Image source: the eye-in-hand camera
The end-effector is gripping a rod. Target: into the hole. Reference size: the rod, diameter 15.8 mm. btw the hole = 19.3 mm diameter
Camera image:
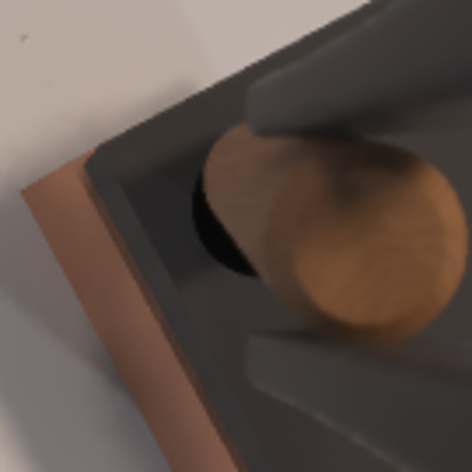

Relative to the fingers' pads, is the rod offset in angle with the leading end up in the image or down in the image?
up
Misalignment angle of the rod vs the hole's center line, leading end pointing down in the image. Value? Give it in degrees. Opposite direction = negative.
-7
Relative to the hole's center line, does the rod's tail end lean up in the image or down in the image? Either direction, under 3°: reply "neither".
down
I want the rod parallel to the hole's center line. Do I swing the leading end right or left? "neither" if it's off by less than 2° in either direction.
left
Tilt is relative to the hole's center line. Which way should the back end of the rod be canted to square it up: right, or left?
It should be canted right.
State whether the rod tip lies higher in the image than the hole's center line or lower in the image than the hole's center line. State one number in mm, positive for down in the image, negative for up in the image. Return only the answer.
-3.8
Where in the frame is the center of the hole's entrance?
[262, 207]
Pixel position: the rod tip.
[261, 178]
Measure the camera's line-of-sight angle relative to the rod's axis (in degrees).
6°
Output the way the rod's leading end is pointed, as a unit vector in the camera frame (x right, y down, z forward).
[-0.08, -0.09, 0.99]
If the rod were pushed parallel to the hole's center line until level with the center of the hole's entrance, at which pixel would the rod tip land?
[259, 179]
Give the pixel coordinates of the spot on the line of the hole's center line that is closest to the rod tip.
[264, 206]
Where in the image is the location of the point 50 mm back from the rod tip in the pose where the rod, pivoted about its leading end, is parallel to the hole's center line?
[343, 149]
